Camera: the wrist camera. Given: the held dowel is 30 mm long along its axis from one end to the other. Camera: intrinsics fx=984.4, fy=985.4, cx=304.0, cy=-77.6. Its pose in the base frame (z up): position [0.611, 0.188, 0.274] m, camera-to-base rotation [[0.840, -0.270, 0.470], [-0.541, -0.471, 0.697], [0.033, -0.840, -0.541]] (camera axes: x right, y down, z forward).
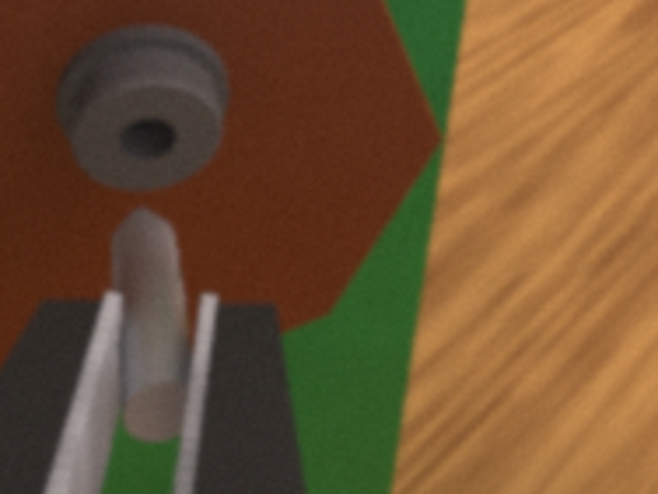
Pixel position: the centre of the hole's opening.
[147, 139]
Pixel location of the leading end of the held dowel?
[140, 218]
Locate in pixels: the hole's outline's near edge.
[146, 118]
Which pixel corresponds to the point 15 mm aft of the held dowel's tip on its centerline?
[149, 303]
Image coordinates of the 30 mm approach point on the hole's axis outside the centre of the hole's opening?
[166, 321]
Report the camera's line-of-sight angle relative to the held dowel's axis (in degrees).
37 degrees
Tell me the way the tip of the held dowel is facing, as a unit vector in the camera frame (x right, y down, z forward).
[-0.22, -0.35, 0.91]
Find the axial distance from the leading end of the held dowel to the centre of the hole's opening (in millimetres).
19 mm
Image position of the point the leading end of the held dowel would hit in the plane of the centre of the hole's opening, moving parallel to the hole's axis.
[131, 110]
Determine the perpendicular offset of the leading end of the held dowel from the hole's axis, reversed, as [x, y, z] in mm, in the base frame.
[1.8, -0.7, -5.9]
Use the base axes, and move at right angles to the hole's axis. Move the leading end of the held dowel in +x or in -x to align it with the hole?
+x
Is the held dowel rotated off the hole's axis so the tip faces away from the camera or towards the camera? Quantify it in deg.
Away, 12 degrees
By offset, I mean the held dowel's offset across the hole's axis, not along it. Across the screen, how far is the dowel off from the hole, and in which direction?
2 mm to the left
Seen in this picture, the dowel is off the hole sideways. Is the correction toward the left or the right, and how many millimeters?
Toward the right, 2 mm
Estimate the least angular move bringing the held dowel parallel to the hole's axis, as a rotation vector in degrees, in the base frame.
[11, -4, -1]
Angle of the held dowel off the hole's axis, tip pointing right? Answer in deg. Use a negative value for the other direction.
-1
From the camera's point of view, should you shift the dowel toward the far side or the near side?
The far side
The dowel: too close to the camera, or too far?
Too close
